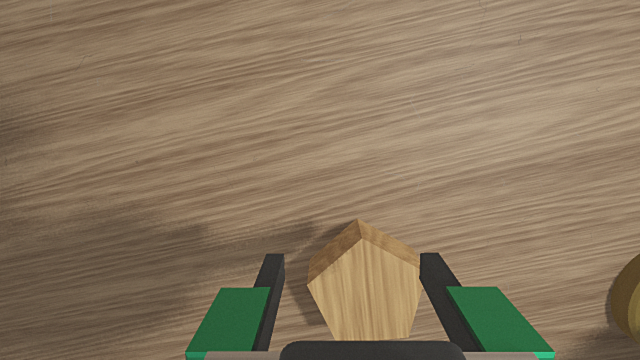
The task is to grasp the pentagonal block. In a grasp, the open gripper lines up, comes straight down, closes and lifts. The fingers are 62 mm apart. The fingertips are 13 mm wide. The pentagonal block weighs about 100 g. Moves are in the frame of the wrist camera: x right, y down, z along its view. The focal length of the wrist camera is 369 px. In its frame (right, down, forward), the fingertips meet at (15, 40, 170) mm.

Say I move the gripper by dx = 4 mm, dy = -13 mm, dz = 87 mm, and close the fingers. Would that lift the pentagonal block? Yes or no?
No

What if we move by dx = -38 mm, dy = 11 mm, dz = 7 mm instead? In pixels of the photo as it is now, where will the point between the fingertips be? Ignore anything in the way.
(272, 285)

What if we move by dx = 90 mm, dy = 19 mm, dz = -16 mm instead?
(571, 320)
